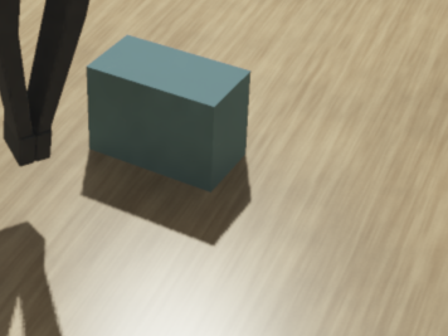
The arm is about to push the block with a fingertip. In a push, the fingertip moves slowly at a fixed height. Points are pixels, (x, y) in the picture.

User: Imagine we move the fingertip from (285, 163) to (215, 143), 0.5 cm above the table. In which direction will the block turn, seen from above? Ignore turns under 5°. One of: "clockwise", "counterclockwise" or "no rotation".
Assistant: counterclockwise
